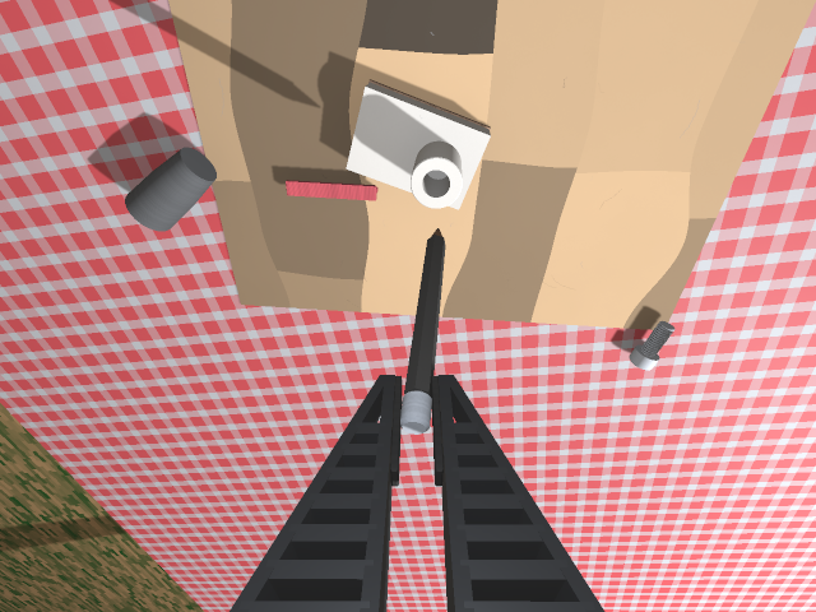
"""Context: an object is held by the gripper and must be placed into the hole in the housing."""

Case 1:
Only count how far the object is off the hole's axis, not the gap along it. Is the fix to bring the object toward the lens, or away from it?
Toward the lens, 15.8 mm.
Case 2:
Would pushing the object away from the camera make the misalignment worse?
Yes
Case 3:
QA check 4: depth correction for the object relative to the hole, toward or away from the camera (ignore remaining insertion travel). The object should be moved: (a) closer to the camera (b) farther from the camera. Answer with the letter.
a
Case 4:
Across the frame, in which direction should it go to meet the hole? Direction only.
left
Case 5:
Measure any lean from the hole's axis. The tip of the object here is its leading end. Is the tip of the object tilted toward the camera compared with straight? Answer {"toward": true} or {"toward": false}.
{"toward": true}
